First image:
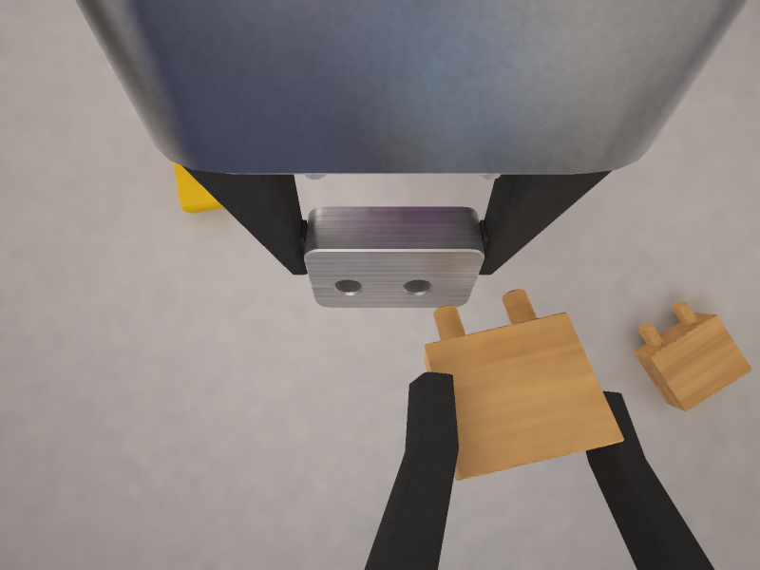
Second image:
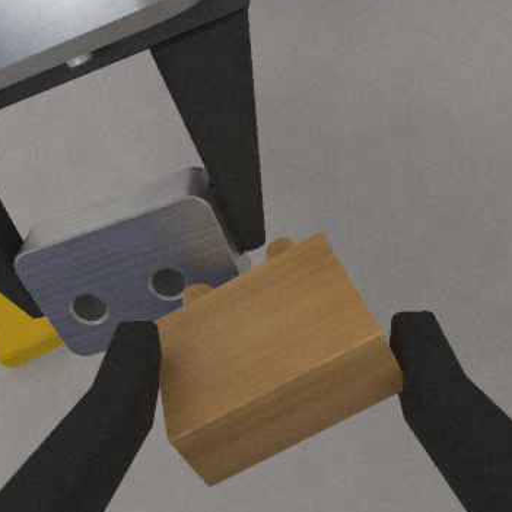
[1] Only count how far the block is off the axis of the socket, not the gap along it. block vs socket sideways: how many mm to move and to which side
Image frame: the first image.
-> 30.1 mm, left

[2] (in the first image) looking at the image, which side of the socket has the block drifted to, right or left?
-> right

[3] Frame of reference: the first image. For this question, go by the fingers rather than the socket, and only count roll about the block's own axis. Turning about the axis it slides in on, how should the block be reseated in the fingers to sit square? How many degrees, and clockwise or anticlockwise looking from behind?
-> 24 degrees clockwise

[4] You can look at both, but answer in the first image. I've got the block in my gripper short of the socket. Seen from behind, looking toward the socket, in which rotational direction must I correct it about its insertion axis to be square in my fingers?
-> Clockwise

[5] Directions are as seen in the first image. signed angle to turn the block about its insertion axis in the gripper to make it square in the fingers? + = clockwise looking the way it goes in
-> +24°

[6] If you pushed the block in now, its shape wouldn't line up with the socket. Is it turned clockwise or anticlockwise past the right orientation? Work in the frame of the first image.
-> It's turned anticlockwise past it.

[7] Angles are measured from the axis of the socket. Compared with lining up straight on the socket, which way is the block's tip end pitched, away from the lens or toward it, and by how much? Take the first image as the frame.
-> Toward the lens, 5°

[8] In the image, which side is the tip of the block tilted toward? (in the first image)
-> Left

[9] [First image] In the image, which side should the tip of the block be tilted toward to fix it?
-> Right

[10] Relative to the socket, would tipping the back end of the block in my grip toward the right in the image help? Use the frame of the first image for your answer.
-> No
